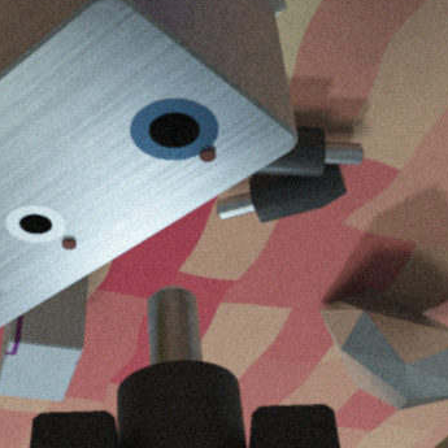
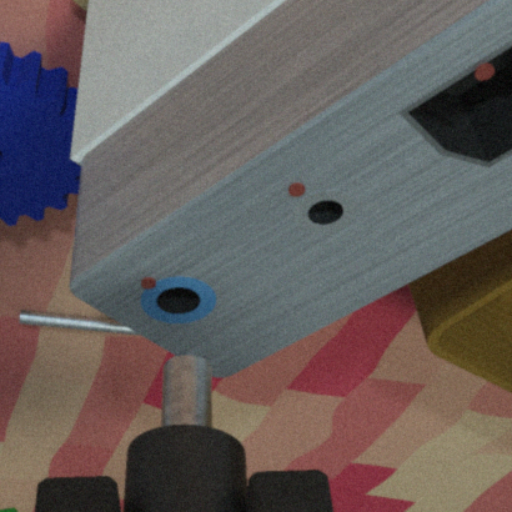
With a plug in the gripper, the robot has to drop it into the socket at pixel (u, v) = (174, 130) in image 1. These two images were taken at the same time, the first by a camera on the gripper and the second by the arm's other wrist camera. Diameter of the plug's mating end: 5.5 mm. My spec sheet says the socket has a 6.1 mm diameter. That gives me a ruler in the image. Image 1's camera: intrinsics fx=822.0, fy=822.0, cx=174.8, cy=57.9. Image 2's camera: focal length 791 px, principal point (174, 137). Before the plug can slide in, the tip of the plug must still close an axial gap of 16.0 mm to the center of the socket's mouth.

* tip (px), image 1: (171, 295)
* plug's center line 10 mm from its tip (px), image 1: (177, 381)
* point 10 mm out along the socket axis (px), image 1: (176, 197)
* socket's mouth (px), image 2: (178, 300)
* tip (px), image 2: (187, 362)
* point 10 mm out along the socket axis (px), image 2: (180, 364)
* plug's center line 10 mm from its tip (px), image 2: (186, 445)
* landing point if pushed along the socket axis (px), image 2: (183, 255)
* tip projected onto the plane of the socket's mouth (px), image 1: (169, 183)
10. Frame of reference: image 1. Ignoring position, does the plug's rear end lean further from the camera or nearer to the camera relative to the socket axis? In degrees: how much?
0°
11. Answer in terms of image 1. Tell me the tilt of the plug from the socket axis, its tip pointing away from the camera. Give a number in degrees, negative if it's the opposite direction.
0
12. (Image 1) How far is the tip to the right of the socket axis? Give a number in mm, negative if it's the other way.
-1
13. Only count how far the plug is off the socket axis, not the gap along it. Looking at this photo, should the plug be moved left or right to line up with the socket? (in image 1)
It should be moved right.
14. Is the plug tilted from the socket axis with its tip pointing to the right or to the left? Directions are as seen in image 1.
left
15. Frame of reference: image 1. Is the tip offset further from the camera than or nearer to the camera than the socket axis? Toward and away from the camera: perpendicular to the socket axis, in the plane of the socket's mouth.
further
